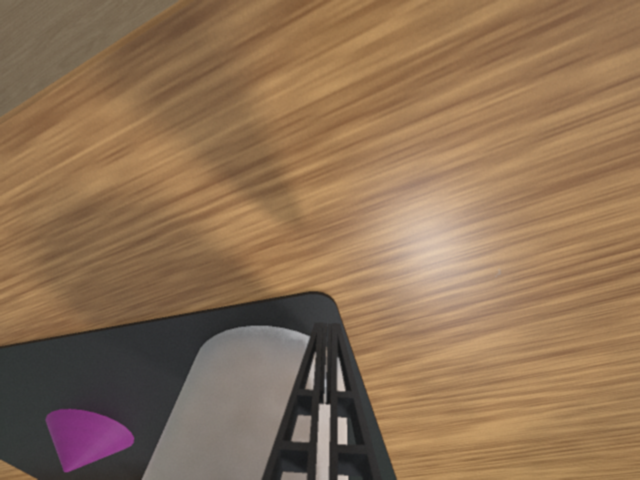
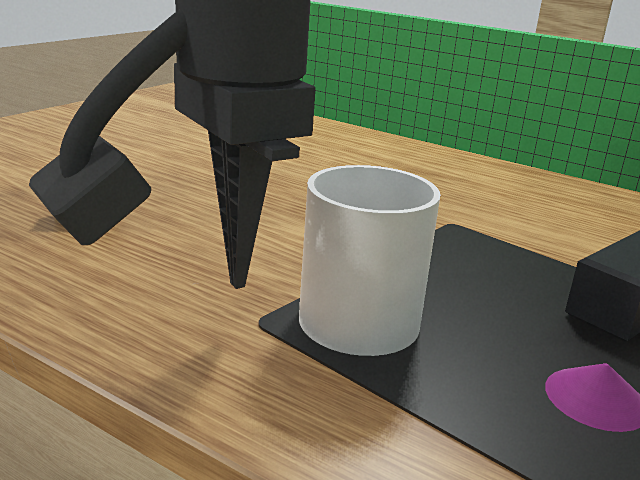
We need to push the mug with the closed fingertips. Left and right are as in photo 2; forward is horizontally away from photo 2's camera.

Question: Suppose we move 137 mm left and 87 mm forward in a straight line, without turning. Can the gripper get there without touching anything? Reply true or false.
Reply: true
